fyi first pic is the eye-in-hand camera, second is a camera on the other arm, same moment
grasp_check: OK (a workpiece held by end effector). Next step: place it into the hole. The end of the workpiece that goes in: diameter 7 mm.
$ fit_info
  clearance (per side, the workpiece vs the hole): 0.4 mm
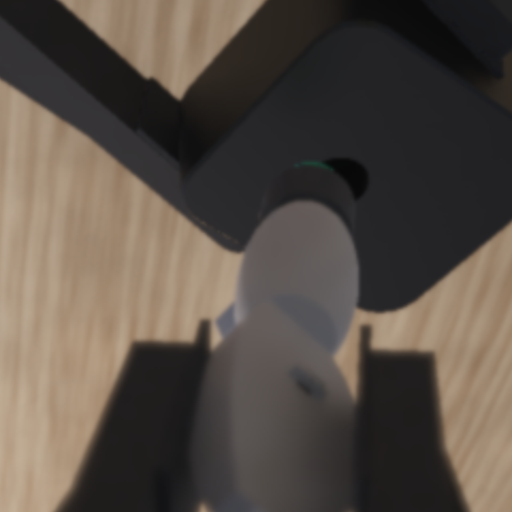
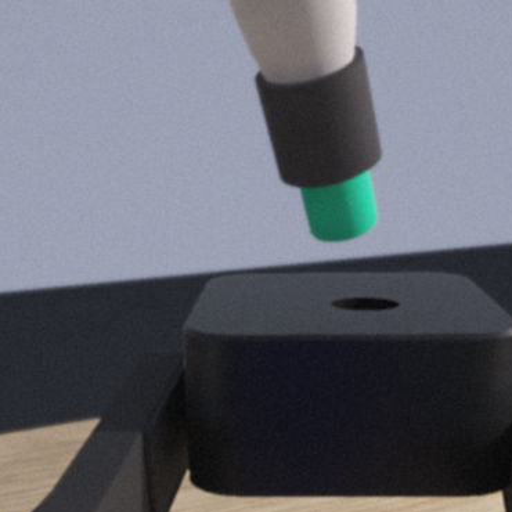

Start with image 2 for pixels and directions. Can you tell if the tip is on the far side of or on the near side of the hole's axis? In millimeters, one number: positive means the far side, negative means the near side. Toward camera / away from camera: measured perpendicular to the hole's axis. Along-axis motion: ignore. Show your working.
Image 2: tip at x=343, y=225, hole at x=365, y=303
Image 1: tip at x=310, y=190, hole at x=337, y=182
Let g be the gap along the axis, d the offset away from image 2's camera, and s the offset to the right in image 2
s ≈ -2.4 mm
In image 2 it looks 7.9 mm out along the axis: 0.98 g + 0.19 d = 7.9
In image 1 it looks -3.1 mm across the axis (right is positive): 0.63 d - 0.78 s = -3.1
Solving: g = 9.6 mm, d = -7.9 mm
So: -7.9
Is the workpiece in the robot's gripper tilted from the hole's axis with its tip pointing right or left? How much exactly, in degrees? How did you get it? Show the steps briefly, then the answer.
Tip at x=343, y=225
20 mm back along its center line: x=300, y=27
If it were straight, that would be at x=346, y=14
The difference has a component of 43.8 px left
At about 10.84 px/mm, that's 43.8 / 10.84 = 4.0 mm
Its tail end leans asin(4.0 / 20) = 12° that way, so its tip points right
So: Right, 12°
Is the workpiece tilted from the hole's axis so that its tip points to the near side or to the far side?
Far side
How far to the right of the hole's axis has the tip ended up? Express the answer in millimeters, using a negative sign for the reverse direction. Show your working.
Tip at x=343, y=225, hole at x=365, y=303
Gap along the axis ≈ 9.6 mm
Pushed straight in, it lands at x=342, y=318
Its miss has a component of 22.1 px left
Scale that way ≈ 9.2 px/mm
Offset = 22.1 / 9.2 = 2.4 mm
So: -2.4
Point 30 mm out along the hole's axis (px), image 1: x=361, y=362
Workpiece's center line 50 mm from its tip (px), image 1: x=284, y=374
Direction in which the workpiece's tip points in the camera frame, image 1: [0.14, -0.46, 0.87]
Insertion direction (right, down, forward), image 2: [0.01, 0.96, 0.29]
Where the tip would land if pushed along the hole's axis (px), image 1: x=304, y=137
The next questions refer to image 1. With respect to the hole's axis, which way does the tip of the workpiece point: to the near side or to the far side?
Far side
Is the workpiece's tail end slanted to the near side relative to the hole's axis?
Yes
